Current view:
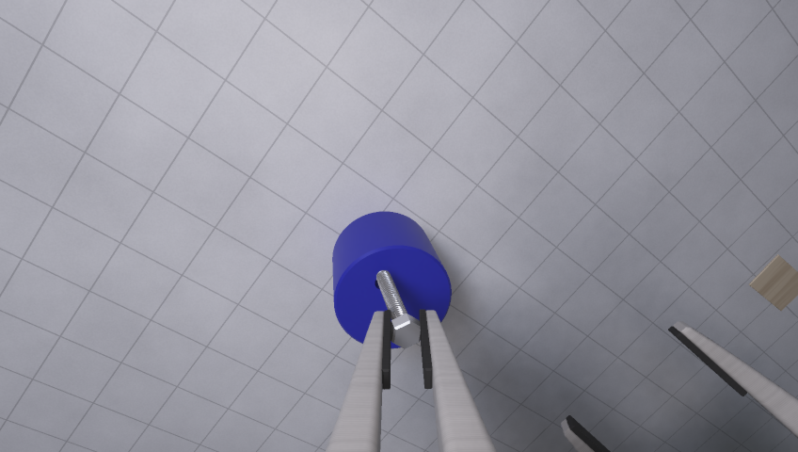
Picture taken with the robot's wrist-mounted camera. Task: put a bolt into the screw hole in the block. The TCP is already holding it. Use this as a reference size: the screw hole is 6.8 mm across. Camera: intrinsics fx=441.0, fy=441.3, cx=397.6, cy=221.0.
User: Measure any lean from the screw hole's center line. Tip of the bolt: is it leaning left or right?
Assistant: Left.
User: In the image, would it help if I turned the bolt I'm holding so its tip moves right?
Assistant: Yes
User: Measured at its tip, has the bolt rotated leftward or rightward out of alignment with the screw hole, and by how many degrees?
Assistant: Leftward, 4°
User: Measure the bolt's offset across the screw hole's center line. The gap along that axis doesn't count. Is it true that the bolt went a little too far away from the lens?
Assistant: No
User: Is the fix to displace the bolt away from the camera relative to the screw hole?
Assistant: Yes
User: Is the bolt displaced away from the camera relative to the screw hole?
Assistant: No
